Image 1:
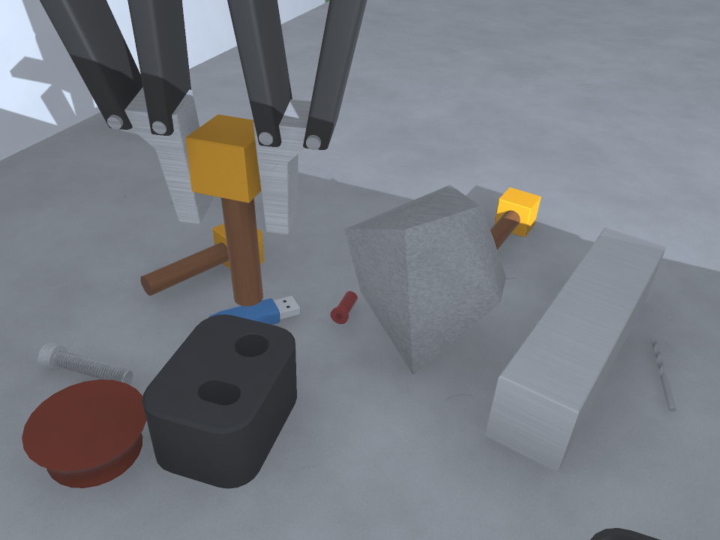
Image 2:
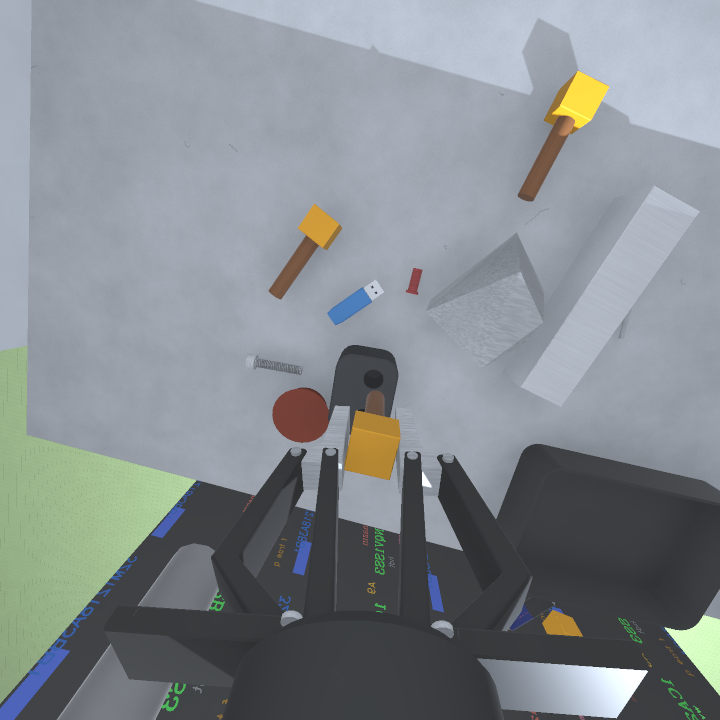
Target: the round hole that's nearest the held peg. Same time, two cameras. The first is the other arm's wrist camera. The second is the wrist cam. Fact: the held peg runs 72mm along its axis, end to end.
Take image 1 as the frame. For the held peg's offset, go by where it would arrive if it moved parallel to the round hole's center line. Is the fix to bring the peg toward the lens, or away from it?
Away from the lens, 4.3 mm.

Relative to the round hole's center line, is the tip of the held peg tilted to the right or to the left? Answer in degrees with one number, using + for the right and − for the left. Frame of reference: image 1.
1
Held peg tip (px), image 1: (248, 297)
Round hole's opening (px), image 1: (251, 344)
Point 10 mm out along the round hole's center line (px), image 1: (250, 327)
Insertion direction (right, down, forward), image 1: [-0.04, 0.81, 0.59]
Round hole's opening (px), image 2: (373, 379)
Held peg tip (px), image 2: (375, 398)
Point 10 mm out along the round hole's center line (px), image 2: (373, 383)
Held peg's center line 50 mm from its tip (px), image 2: (372, 432)
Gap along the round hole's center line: 29.7 mm
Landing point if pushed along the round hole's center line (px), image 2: (375, 384)
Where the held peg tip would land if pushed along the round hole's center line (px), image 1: (253, 351)
